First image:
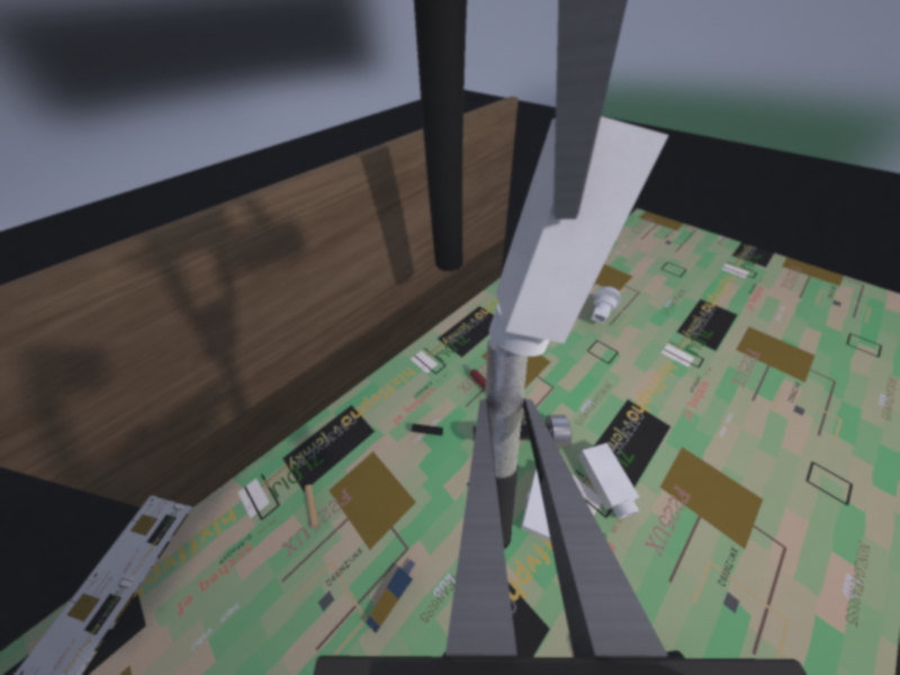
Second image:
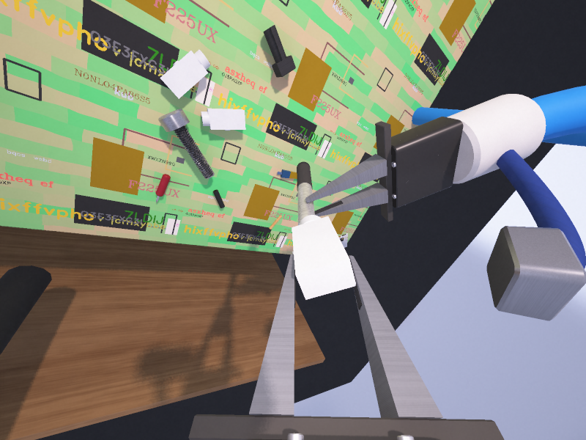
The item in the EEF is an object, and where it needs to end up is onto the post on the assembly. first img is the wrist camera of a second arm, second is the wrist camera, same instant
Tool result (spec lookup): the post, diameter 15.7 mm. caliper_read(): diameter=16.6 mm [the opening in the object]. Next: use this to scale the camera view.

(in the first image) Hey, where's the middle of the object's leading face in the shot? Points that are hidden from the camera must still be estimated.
[516, 339]

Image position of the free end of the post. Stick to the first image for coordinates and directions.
[507, 343]

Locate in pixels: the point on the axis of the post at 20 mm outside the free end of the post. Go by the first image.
[511, 293]

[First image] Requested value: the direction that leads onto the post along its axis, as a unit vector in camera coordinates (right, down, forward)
[0.02, 0.91, 0.42]

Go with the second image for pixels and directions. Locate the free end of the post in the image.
[307, 226]

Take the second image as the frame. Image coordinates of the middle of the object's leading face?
[311, 226]

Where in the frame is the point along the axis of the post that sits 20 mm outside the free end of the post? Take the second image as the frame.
[308, 243]

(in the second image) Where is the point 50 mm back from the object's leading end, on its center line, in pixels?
[321, 261]

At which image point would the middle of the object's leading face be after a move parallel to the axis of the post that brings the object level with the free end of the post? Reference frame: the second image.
[311, 223]

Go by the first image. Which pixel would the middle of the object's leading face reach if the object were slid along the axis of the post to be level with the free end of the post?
[516, 348]

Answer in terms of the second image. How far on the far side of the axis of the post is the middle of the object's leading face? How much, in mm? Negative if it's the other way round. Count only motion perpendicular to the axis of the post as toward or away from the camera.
-3.3

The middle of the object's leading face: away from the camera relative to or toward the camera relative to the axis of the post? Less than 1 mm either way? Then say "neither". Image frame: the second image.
toward

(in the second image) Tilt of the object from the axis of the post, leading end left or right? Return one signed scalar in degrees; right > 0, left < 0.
-4

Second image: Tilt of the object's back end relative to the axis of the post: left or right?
right

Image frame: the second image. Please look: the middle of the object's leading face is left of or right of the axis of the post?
right

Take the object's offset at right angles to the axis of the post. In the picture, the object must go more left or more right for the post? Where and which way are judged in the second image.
More left

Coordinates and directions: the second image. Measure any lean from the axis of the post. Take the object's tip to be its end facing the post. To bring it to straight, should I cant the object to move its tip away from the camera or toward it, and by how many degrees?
Tip toward the camera, 15°

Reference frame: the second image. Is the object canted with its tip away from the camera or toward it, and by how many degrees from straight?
Tip away from the camera, 15°
